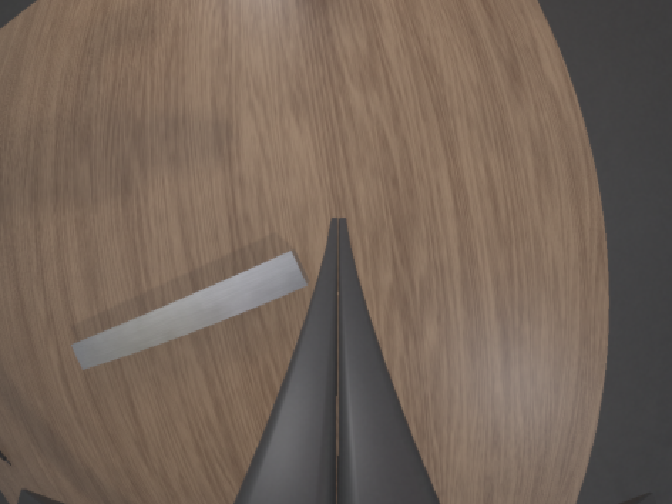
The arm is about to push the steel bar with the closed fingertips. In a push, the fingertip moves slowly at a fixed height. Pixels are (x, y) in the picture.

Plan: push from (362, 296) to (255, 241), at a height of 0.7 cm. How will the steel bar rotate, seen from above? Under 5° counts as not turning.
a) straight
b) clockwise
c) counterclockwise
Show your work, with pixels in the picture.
In the picture, it goes mostly left.
The center of mass is at (167, 322).
The push's line passes above the center of mass.
Pushing left, above the center of mass, turns it counterclockwise.
Answer: c
